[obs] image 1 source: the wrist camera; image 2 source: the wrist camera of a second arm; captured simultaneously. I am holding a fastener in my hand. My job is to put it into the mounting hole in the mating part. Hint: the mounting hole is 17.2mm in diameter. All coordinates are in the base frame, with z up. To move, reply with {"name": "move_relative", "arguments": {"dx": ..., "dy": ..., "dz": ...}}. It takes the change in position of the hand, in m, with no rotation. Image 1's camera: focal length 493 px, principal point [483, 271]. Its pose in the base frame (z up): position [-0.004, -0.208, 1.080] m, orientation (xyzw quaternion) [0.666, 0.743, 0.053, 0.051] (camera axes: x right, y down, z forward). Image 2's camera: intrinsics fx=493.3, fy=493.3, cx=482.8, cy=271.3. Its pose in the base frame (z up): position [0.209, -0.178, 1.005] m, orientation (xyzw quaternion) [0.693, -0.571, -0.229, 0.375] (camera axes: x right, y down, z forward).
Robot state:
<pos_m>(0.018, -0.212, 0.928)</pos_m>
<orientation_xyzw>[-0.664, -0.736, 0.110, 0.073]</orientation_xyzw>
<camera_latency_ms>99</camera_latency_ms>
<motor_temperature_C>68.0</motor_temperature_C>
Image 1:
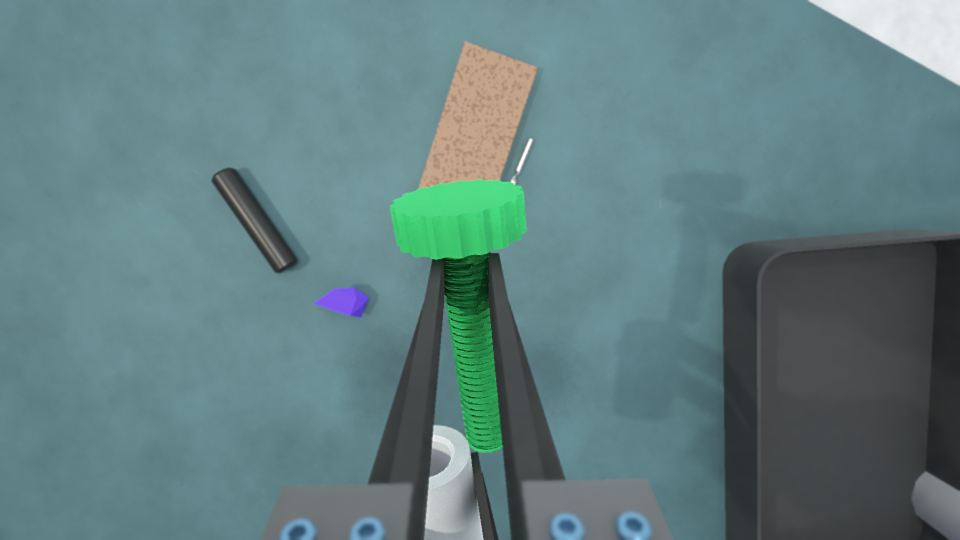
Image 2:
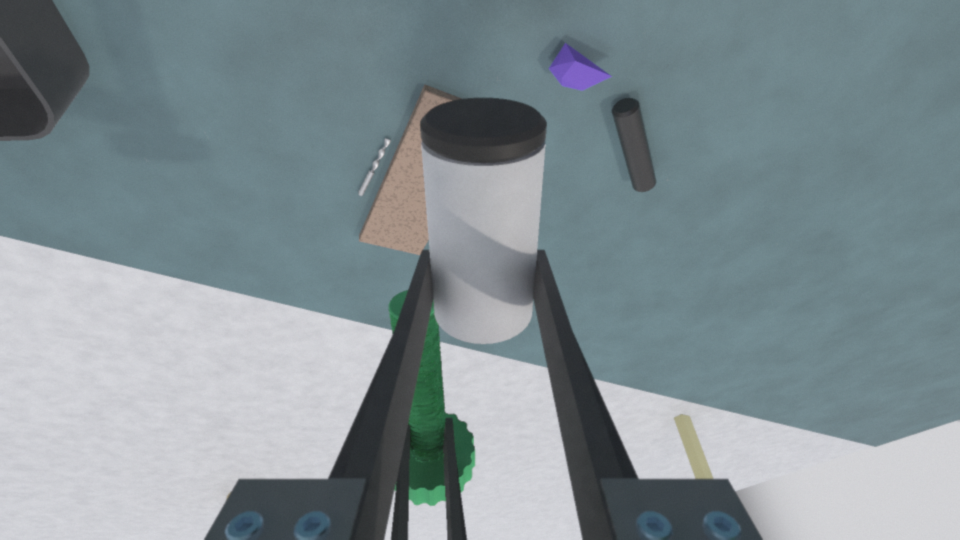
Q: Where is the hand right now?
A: (0.018, -0.212, 0.928)
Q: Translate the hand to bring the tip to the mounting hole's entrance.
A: {"name": "move_relative", "arguments": {"dx": 0.006, "dy": -0.021, "dz": 0.005}}
